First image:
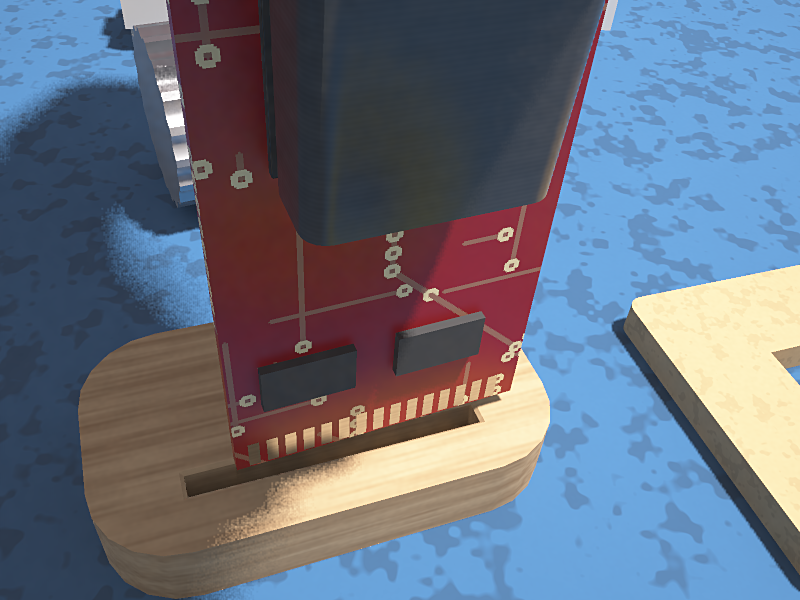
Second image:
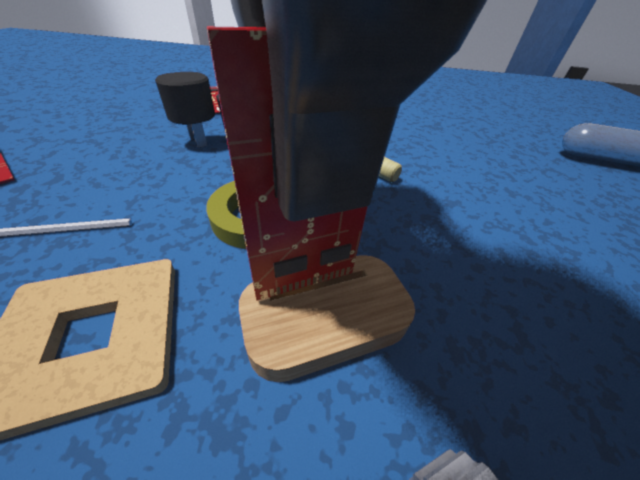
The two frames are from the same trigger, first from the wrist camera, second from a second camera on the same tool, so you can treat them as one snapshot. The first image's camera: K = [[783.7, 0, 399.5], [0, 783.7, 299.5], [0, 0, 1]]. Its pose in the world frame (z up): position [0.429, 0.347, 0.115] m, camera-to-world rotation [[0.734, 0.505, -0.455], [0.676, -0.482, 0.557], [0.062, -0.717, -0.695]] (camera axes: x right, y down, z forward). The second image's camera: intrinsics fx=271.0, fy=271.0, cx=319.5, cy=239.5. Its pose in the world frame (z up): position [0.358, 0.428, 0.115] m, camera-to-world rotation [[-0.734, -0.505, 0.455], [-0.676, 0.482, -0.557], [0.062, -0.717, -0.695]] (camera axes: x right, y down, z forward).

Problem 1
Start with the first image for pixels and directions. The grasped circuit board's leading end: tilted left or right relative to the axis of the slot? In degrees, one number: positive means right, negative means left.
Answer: 0

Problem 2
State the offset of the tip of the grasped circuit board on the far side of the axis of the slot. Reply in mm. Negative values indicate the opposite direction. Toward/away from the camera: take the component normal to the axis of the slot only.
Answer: 2

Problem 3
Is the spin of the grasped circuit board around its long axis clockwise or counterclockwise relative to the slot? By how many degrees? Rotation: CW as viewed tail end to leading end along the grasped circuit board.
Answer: counterclockwise, 3°

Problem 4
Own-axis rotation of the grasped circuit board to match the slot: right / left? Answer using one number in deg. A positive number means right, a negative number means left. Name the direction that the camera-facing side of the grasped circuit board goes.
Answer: -3

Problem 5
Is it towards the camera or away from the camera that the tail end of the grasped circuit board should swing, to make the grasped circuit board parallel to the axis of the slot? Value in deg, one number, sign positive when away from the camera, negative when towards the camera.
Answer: 0

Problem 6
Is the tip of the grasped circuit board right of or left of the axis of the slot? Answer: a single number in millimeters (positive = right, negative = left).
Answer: 4

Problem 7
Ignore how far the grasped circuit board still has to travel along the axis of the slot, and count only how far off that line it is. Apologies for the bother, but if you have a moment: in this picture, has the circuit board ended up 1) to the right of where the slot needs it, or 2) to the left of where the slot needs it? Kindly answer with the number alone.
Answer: 1
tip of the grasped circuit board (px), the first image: [379, 423]
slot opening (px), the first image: [338, 445]
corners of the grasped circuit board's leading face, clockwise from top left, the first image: [233, 459], [503, 381], [510, 391], [237, 471]
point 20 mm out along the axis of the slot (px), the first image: [340, 323]
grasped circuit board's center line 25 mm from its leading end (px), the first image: [390, 257]
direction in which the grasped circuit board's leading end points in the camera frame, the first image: [-0.06, 0.72, 0.69]
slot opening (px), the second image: [319, 283]
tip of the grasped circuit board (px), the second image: [306, 284]
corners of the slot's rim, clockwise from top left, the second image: [268, 292], [363, 269], [366, 275], [270, 299]
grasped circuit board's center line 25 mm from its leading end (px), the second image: [308, 227]
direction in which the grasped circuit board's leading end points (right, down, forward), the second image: [-0.06, 0.72, 0.69]
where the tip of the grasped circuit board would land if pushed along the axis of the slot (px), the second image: [306, 287]
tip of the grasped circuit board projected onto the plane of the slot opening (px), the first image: [378, 433]
